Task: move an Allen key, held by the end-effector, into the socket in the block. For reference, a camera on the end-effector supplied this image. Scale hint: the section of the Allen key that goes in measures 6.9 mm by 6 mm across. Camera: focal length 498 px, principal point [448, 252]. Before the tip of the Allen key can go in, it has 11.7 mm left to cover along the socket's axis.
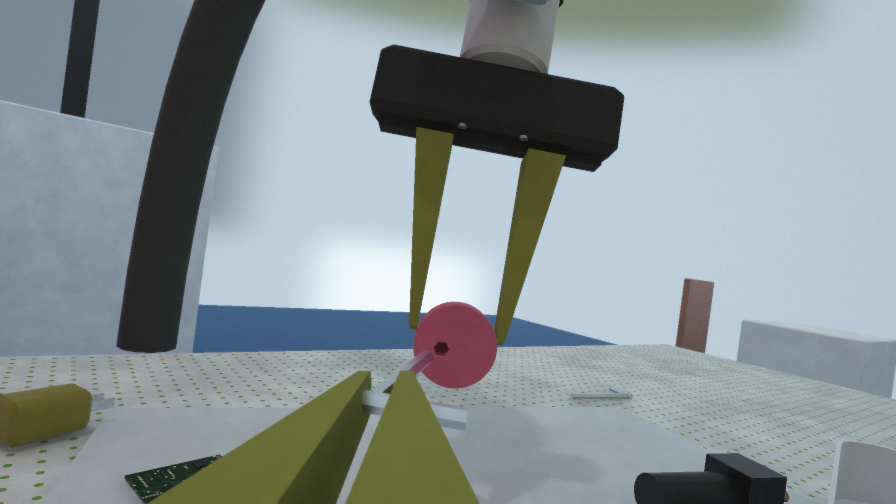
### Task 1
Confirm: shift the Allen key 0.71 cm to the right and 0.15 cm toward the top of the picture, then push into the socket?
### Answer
No. Swing the Allen key's tail end 10° to the right and 2° toward the bottom of the picture, pivoting on its tip. Twist it 3° clockwise, as seen from its tail end. Then make that move, and slide it straight in.

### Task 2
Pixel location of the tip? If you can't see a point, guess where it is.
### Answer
[426, 357]

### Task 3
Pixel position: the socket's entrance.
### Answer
[441, 349]

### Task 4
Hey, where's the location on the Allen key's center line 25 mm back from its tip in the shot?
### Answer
[415, 366]

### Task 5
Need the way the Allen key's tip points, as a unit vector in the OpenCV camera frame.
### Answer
[0.15, 0.04, 0.99]

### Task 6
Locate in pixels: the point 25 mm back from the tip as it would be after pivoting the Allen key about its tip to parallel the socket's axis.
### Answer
[424, 369]

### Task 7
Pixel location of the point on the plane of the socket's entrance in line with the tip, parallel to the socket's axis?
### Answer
[427, 352]

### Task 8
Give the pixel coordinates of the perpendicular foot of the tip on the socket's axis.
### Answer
[441, 353]
